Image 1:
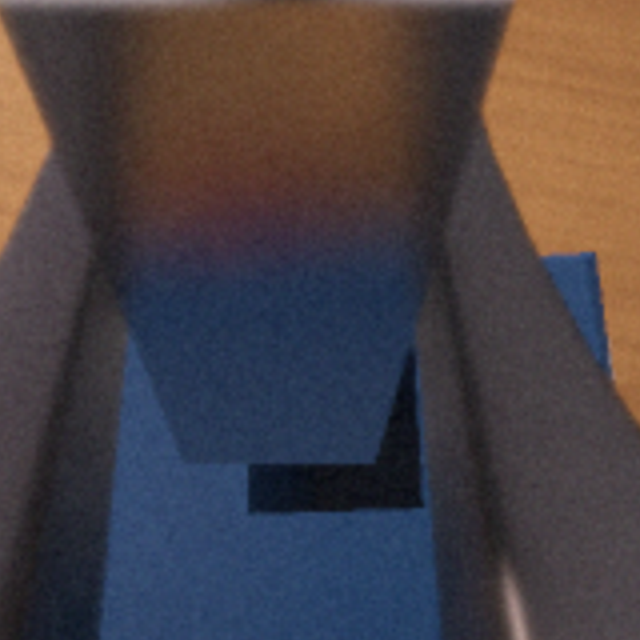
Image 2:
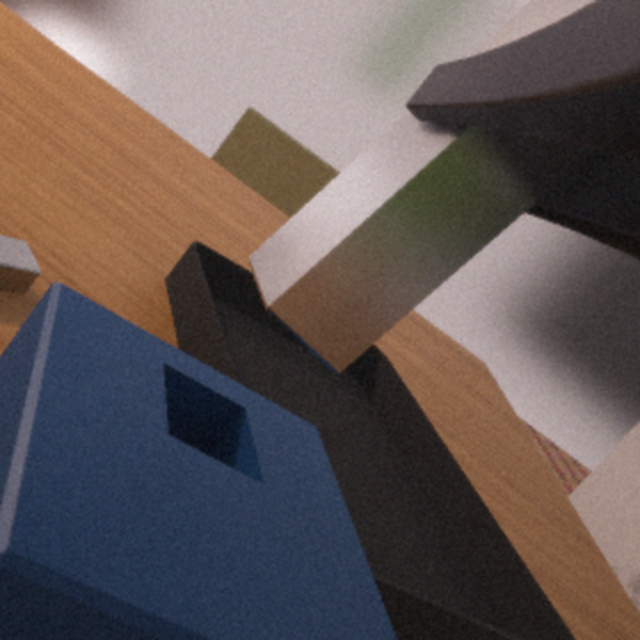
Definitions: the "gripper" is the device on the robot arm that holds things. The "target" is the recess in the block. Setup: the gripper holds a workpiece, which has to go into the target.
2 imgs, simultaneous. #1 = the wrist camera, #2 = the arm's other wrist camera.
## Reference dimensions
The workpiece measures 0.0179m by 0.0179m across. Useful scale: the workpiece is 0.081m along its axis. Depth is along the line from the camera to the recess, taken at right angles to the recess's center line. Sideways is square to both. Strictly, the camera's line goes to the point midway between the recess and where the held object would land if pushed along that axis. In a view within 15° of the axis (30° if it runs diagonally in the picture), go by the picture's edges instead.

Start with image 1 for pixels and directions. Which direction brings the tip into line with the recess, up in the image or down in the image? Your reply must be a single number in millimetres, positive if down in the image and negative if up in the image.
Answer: -0.5
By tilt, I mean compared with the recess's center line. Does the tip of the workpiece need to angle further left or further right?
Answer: Further right
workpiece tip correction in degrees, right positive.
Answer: 11
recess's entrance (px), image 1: [332, 422]
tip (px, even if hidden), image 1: [279, 371]
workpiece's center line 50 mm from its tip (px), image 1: [270, 148]
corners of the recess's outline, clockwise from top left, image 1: [249, 343], [413, 333], [423, 508], [247, 514]
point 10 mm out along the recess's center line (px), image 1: [317, 401]
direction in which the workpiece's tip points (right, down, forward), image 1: [0.01, 0.46, 0.89]
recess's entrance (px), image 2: [210, 420]
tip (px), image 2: [288, 314]
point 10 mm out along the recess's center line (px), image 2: [243, 379]
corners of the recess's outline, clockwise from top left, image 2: [163, 362], [245, 408], [264, 484], [168, 434]
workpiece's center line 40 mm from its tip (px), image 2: [464, 158]
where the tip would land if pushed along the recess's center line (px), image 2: [205, 418]
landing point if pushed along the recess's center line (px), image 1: [321, 427]
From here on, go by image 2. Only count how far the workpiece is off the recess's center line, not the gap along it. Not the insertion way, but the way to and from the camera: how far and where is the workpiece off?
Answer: 1.1 mm too close to the camera
